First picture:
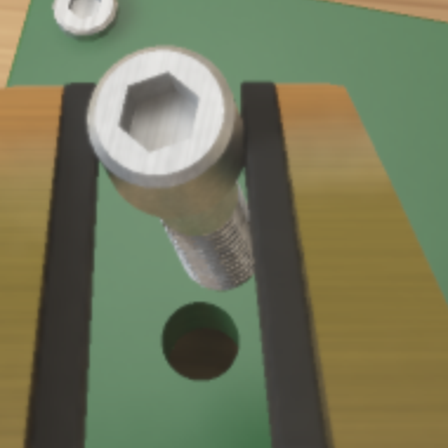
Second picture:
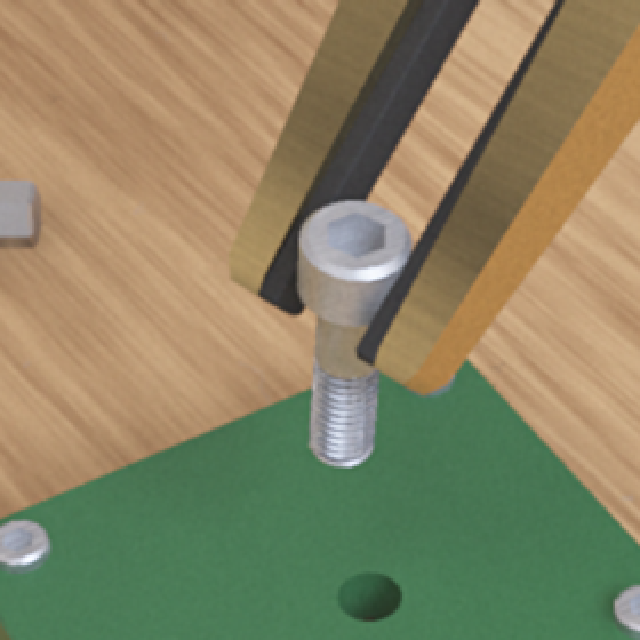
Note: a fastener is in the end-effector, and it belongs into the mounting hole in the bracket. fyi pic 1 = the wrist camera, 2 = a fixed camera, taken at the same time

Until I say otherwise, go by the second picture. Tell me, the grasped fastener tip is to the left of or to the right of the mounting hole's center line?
left
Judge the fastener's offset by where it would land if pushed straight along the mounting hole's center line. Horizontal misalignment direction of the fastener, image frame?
left
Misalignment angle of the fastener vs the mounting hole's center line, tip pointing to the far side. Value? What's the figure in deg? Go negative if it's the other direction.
4
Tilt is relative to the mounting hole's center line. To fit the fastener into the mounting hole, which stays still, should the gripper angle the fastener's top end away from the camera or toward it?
Angle the top end 4 degrees away from the camera.
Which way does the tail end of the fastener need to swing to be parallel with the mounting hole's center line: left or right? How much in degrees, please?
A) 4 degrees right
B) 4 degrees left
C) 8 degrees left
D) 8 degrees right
B
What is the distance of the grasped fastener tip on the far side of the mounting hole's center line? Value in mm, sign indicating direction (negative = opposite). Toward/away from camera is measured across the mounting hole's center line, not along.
1.7
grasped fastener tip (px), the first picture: (222, 251)
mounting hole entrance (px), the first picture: (200, 341)
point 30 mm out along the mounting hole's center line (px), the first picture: (171, 208)
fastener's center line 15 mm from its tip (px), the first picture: (188, 177)
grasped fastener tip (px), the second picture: (341, 443)
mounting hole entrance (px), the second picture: (369, 596)
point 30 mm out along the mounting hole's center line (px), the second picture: (366, 371)
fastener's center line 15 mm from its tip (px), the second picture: (349, 329)
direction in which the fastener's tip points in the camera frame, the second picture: [-0.07, 0.62, 0.78]
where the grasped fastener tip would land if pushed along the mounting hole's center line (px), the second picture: (344, 583)
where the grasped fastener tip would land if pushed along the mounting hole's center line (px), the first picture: (236, 333)
